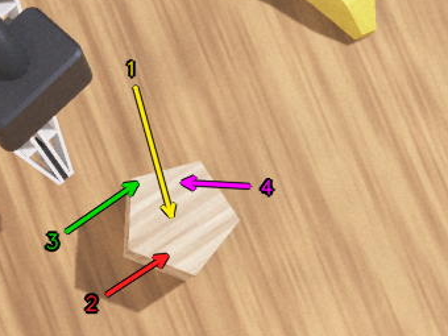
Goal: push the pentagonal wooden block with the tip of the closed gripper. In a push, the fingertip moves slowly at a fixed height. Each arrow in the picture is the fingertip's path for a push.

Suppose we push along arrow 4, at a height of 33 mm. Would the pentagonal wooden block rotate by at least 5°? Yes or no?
Yes
